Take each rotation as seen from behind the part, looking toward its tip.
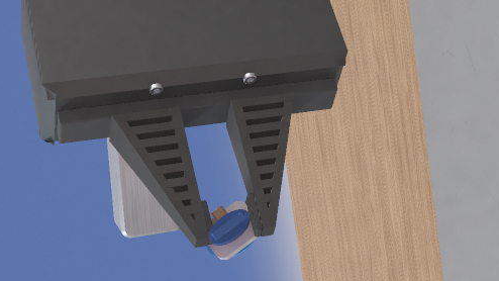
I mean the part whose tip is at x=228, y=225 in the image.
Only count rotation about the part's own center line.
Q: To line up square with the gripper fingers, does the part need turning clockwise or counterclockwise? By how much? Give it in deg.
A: Counterclockwise, 27.0 deg

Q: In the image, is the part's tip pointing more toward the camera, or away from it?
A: Toward

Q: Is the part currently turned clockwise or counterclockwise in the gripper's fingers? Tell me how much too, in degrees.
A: Clockwise, 27.0 deg
